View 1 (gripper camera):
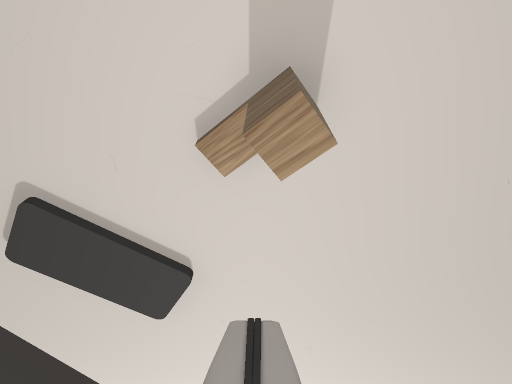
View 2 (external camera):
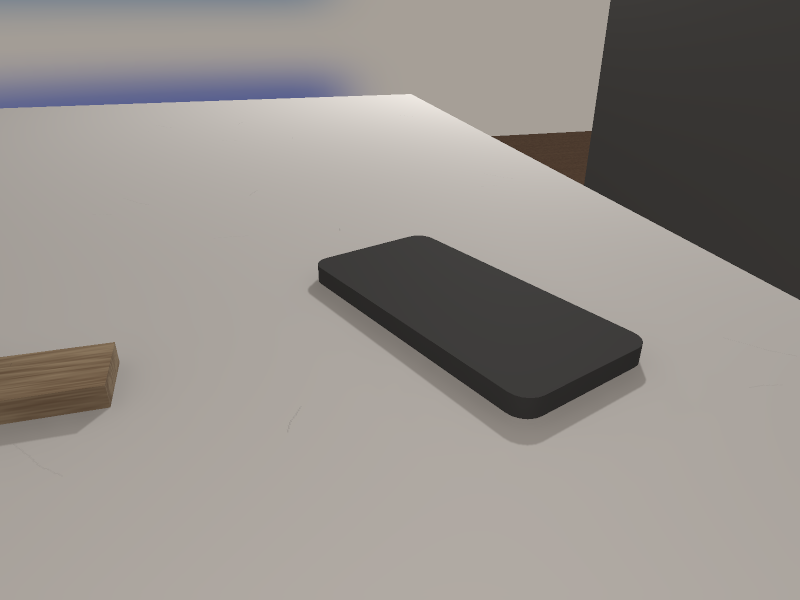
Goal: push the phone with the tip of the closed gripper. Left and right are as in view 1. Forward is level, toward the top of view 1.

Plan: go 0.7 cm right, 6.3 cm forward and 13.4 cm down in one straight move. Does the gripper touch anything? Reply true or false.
true
